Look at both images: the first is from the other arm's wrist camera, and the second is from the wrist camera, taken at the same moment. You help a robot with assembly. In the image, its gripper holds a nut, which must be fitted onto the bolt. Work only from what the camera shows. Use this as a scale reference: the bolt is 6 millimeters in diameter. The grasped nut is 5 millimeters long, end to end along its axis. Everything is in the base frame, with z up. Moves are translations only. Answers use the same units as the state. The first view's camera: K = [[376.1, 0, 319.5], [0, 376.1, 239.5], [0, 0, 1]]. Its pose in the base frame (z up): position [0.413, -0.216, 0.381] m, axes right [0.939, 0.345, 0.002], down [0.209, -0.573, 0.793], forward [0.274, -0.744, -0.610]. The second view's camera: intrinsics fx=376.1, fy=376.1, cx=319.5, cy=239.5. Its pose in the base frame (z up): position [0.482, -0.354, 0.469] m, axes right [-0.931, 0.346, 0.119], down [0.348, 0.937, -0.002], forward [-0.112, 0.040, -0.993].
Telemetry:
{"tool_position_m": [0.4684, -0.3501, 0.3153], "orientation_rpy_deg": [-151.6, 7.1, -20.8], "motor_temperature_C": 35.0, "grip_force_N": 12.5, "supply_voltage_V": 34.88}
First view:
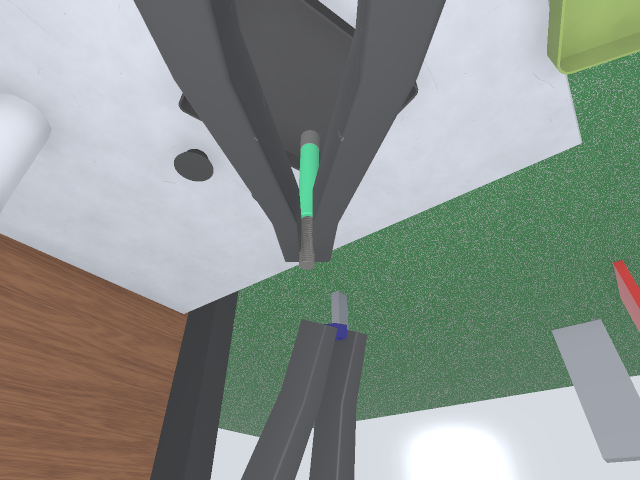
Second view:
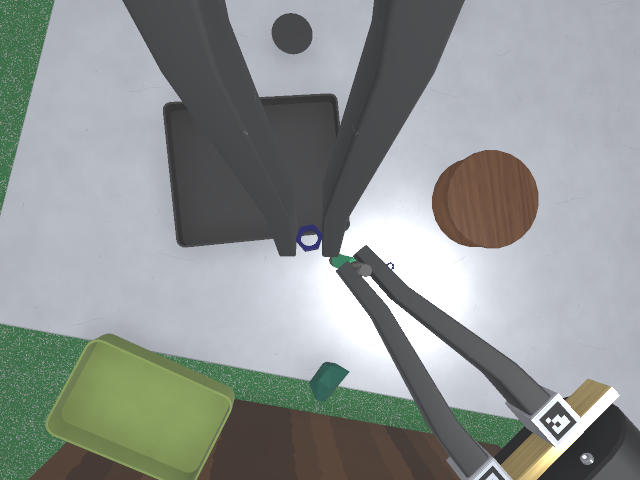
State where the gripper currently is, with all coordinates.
[0.4684, -0.3501, 0.3153]

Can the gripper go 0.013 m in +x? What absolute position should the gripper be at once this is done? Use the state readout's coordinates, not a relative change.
[0.4814, -0.3501, 0.3153]

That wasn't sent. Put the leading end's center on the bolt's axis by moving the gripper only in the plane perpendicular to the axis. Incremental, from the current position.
[-0.0200, 0.0225, -0.0004]
